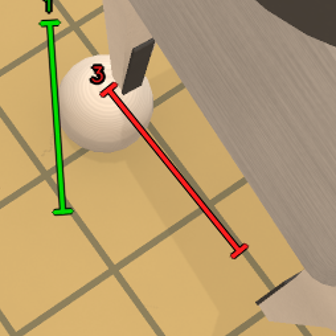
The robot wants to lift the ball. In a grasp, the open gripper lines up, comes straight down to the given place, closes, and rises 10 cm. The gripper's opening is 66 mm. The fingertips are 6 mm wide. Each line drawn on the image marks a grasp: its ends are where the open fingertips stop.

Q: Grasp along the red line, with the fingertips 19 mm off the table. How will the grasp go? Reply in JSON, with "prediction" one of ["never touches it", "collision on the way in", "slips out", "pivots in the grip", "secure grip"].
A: {"prediction": "collision on the way in"}
